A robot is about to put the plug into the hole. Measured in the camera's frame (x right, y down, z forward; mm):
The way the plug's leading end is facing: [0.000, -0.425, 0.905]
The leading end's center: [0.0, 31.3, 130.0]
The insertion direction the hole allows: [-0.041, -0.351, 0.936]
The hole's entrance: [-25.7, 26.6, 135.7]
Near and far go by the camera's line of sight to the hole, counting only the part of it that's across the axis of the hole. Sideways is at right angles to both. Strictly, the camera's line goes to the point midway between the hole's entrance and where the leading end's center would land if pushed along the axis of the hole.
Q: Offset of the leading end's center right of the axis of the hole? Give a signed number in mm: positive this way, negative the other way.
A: +25.5
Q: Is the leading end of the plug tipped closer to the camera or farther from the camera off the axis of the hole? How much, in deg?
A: 5° closer
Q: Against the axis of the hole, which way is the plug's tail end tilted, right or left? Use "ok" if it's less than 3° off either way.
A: ok
